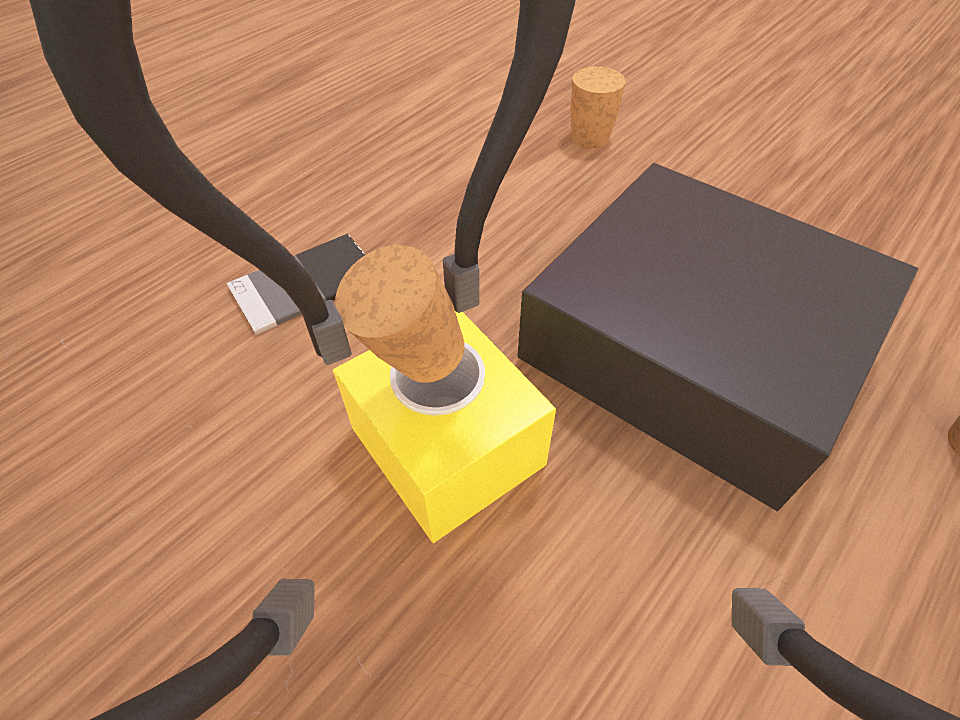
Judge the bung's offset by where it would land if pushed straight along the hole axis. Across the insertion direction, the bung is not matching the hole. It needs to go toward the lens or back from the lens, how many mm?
Back from the lens, 1.7 mm.
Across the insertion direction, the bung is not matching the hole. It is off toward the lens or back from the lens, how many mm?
Toward the lens, 1.7 mm.
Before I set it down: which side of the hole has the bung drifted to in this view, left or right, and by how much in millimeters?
Left, 1.2 millimeters
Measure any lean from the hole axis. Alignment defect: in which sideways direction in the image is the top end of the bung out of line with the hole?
Left
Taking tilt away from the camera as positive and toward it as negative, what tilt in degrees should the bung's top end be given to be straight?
+8°
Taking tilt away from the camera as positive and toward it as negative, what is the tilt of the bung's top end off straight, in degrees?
-8°
